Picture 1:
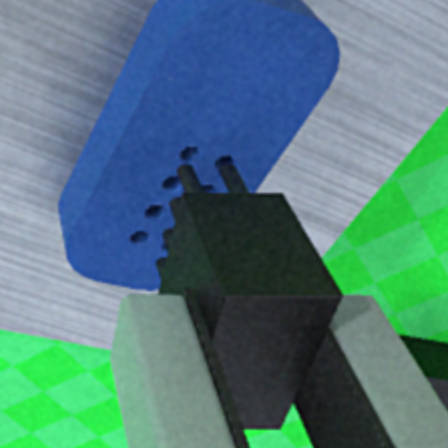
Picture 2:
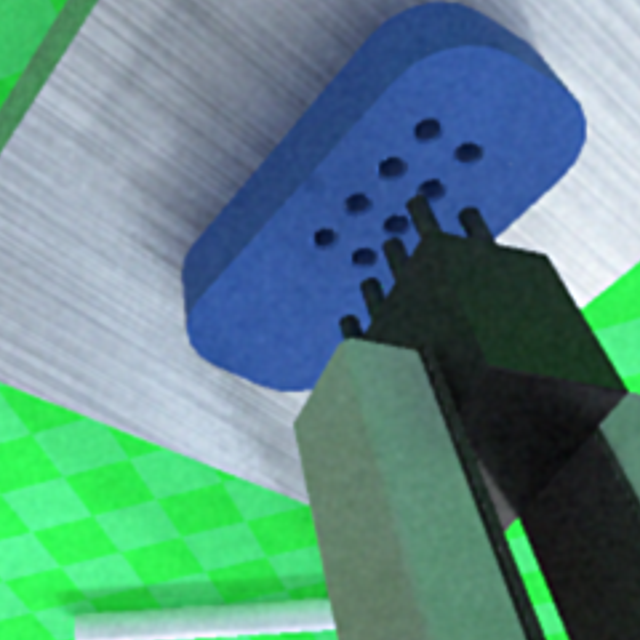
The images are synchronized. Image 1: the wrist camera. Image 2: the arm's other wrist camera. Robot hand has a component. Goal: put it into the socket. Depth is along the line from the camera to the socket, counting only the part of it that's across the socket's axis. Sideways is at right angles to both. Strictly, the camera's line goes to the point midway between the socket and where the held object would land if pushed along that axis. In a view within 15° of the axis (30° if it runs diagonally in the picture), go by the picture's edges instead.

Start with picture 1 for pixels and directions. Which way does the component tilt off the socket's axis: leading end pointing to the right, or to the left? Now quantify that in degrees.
right, 0.3 degrees
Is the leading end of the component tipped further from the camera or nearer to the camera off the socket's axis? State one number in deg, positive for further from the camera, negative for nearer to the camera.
0.5
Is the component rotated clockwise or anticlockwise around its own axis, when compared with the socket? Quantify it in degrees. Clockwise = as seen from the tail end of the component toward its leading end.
anticlockwise, 16.4 degrees
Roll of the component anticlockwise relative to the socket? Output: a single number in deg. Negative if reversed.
16.4
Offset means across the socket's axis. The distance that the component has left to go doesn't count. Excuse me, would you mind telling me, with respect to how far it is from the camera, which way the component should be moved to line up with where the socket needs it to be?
Farther from the camera
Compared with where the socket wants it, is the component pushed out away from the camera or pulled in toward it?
Pulled in
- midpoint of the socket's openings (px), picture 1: (180, 202)
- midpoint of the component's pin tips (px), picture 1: (193, 218)
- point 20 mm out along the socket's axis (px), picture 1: (208, 270)
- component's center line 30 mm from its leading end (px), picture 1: (244, 342)
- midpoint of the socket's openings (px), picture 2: (394, 197)
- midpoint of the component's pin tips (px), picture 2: (406, 270)
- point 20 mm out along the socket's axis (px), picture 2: (431, 284)
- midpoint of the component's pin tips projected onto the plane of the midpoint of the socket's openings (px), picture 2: (388, 225)
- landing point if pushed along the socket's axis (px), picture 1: (179, 183)
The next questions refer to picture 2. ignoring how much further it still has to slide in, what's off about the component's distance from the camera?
it's too far
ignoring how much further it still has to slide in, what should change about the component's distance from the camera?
make it closer
